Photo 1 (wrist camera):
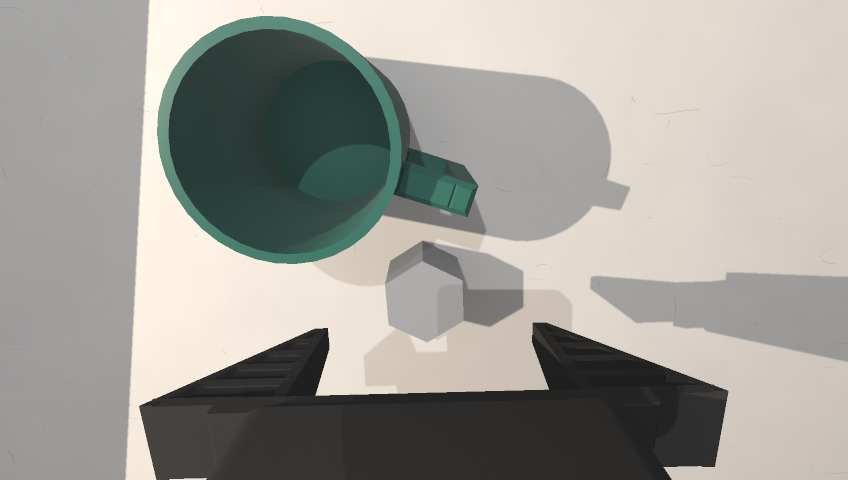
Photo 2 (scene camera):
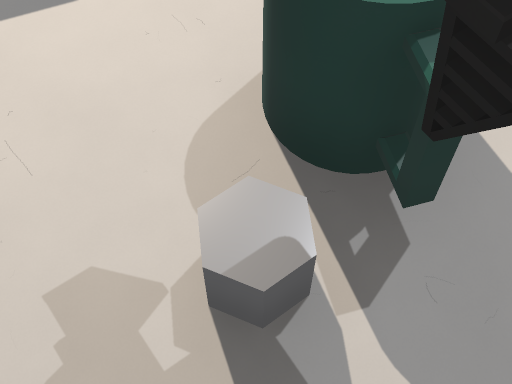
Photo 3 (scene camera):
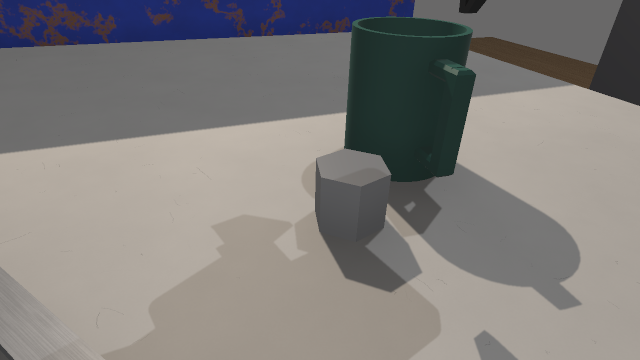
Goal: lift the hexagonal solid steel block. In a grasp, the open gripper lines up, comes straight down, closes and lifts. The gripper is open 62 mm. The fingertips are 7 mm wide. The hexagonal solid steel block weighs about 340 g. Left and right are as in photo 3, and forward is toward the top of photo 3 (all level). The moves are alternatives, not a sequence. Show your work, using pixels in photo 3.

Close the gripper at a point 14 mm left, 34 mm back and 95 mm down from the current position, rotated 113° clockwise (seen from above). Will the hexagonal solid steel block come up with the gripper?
Open fingertips: [309, 217] and [423, 204]
Their height above the table: 21 mm
Way in: clear.
The fingers overlap it by 14 mm from their tips.
They meet a corner or a slope.
That's too steep for friction to hold.
Answer: No.

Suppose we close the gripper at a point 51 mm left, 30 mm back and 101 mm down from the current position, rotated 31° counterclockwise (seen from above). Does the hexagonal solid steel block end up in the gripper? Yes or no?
Open fingertips: [247, 199] and [351, 228]
Their height above the table: 15 mm
Way in: clear.
Between the pads: nothing. They close 5 mm to the side of it.
Answer: No
